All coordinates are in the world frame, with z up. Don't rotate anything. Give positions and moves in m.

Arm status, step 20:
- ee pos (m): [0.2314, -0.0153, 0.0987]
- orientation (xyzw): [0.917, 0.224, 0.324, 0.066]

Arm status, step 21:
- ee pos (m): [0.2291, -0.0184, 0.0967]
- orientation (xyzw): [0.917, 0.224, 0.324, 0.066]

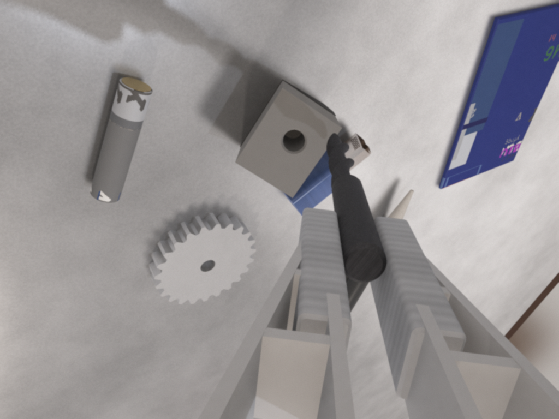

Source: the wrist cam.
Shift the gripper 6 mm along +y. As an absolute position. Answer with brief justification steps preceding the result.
Now at [0.2291, -0.0184, 0.0967]
Move by [0.0000, 0.0060, 0.0000]
x: 0.2291 + 0.0000 = 0.2291
y: -0.0184 + 0.0060 = -0.0124
z: 0.0967 + 0.0000 = 0.0967
Answer: [0.2291, -0.0124, 0.0967]
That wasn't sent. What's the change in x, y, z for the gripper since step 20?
[-0.0023, -0.0031, -0.0020]
